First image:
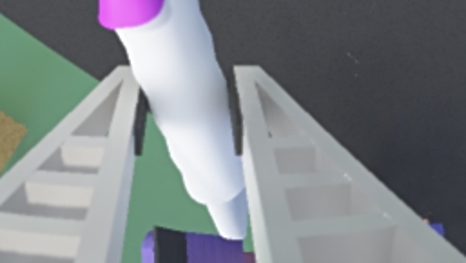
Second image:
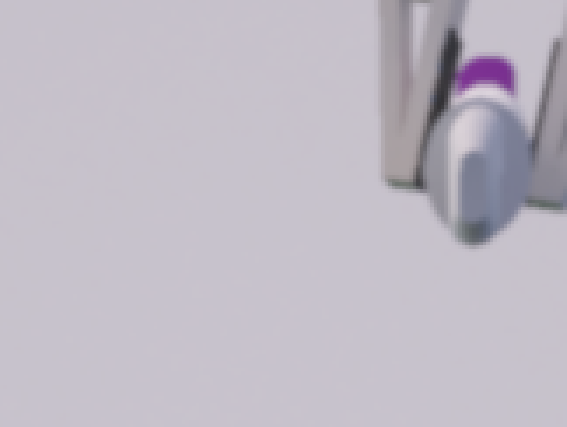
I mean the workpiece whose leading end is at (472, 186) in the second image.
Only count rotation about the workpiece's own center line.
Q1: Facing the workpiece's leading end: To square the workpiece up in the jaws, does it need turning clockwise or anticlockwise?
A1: Clockwise
